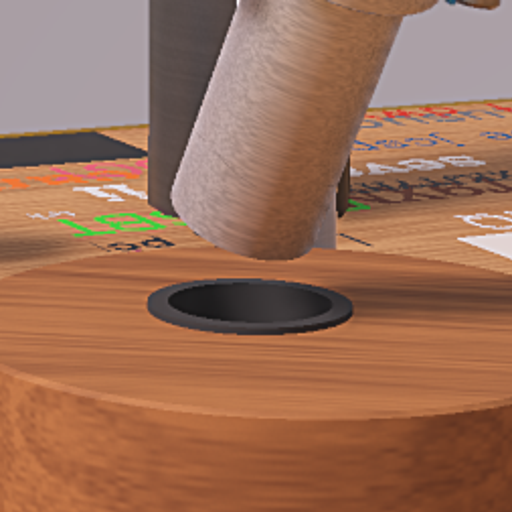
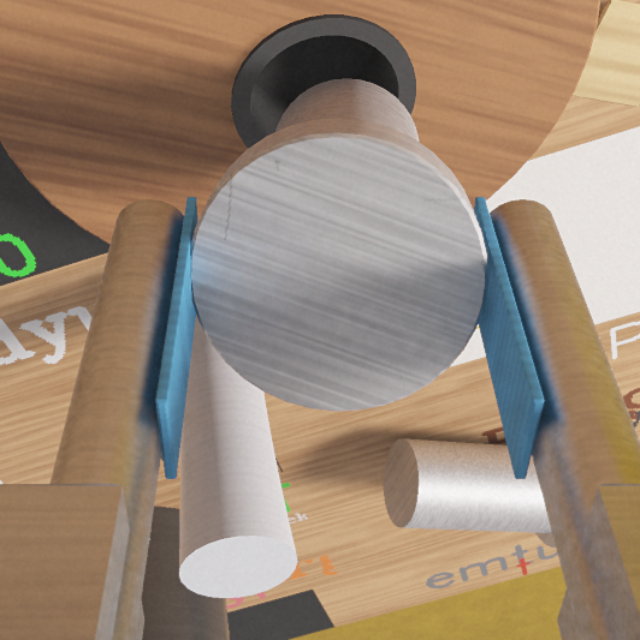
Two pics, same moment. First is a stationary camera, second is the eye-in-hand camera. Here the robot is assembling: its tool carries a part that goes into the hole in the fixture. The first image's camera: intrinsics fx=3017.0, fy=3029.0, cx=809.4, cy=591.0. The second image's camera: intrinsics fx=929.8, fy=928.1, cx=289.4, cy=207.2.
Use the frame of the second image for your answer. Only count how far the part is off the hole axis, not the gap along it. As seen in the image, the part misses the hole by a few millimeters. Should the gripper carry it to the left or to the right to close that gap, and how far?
To the left, 1 mm
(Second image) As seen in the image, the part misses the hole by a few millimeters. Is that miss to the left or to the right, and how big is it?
To the right, 1 mm
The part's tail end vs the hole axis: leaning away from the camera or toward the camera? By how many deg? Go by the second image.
Toward, 25.2°
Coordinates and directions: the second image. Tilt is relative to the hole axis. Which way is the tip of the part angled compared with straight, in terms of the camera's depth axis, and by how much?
Away from the camera, 25.2°
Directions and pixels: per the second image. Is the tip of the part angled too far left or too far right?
Too far right
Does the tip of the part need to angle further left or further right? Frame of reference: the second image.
Further left
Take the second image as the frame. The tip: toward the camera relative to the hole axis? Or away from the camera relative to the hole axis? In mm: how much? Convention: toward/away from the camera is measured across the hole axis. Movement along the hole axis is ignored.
Away, 1 mm
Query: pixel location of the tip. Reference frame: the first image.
(244, 215)
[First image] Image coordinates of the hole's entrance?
(250, 302)
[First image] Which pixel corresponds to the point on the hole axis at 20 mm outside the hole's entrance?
(251, 207)
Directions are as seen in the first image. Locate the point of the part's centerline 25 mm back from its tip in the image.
(281, 114)
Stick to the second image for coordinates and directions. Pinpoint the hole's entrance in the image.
(325, 101)
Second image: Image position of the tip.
(346, 150)
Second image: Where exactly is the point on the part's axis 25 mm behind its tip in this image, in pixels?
(343, 184)
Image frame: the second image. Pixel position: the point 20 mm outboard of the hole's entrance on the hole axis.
(340, 154)
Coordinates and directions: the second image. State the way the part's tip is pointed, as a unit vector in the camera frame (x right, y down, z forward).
[0.08, -0.30, 0.95]
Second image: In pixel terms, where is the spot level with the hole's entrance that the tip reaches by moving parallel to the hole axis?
(331, 102)
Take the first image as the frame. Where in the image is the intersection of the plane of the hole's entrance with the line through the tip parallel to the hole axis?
(243, 301)
